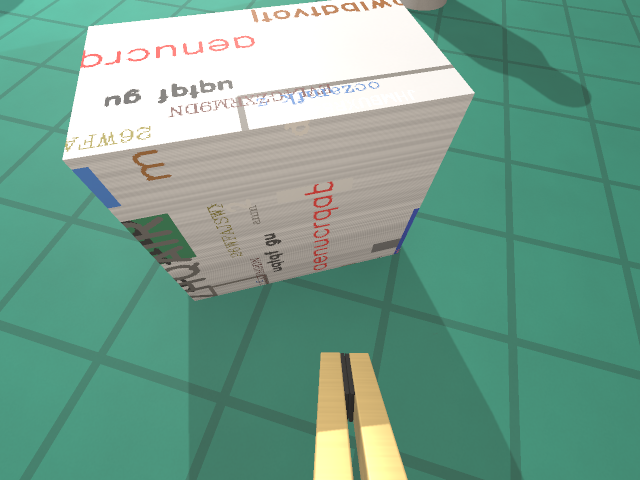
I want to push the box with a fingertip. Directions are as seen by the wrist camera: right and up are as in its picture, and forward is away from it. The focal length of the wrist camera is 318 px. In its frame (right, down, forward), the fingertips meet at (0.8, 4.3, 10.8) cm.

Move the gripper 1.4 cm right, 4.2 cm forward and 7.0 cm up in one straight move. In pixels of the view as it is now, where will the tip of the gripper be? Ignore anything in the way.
(365, 181)

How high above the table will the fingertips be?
2.4 cm

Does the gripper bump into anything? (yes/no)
yes

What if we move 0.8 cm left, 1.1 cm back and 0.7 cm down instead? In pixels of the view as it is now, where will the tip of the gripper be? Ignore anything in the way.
(320, 403)

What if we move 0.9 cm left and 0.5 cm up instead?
(316, 351)
